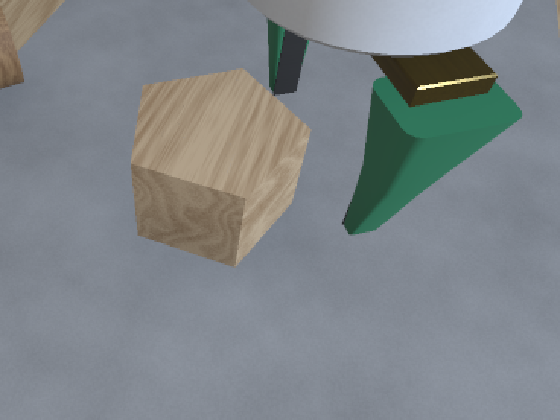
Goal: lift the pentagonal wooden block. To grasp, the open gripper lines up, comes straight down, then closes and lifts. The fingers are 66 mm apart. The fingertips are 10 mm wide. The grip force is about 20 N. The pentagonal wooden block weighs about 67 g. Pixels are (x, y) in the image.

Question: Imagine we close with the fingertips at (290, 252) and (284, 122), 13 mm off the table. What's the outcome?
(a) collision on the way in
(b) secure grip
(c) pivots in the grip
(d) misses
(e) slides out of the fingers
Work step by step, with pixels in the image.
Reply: Way in: clear.
The fingers overlap it by 29 mm from their tips.
They meet a corner or a slope.
That's too steep for friction to hold.
Answer: e
